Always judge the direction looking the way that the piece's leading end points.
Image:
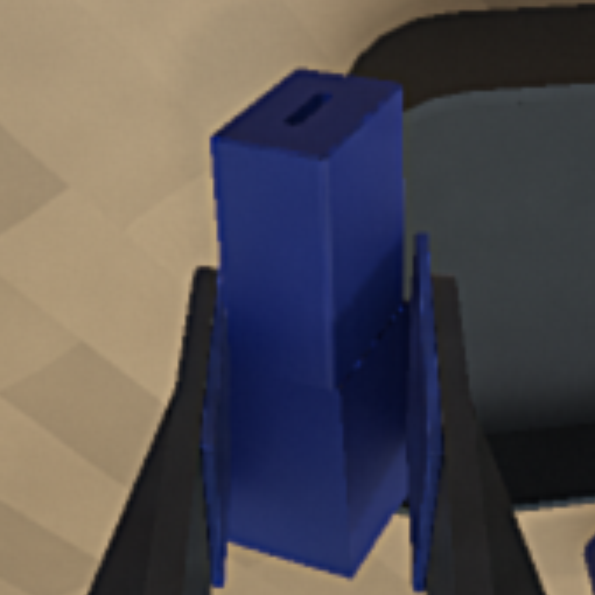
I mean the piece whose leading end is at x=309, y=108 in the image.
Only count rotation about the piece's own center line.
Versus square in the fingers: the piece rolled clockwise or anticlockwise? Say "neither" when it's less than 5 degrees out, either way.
Anticlockwise
